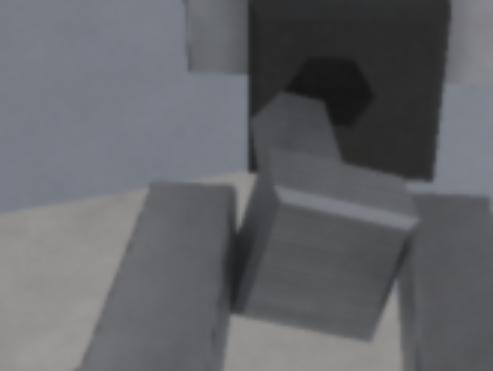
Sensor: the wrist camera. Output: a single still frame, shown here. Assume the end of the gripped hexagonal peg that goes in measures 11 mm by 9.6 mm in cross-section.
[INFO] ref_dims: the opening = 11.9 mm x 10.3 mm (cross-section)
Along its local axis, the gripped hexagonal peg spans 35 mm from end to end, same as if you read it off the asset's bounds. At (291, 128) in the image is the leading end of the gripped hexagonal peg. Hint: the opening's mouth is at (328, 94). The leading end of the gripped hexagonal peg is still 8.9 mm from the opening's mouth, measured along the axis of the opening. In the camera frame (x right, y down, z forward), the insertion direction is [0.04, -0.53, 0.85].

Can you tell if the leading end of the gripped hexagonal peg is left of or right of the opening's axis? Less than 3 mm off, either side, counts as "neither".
left
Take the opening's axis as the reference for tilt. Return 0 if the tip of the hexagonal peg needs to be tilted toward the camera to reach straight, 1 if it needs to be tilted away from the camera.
0
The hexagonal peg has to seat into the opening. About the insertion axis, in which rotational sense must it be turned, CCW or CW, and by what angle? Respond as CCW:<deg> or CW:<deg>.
CCW:16
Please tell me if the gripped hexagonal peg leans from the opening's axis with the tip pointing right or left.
left
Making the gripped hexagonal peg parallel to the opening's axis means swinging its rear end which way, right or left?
left
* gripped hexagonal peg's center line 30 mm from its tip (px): (319, 246)
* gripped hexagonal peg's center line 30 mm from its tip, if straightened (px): (278, 273)
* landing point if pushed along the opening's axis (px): (294, 94)
